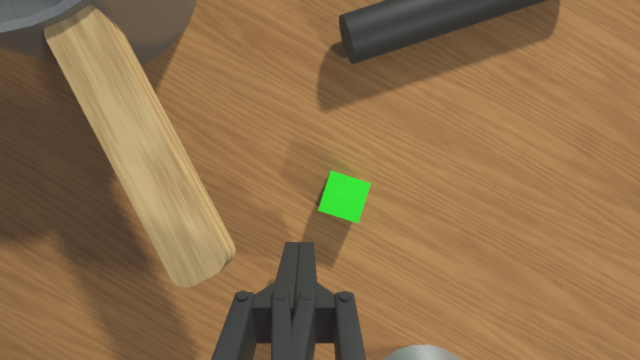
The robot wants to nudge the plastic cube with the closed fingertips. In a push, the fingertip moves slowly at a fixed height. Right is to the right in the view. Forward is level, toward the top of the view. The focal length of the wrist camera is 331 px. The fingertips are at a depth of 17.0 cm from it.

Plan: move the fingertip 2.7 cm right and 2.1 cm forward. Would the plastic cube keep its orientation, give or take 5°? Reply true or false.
false

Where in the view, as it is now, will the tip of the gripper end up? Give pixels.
(351, 216)

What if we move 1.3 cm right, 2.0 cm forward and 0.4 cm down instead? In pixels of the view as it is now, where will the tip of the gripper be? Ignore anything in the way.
(325, 218)

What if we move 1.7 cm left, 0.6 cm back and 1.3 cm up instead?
(263, 276)

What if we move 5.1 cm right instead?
(399, 258)
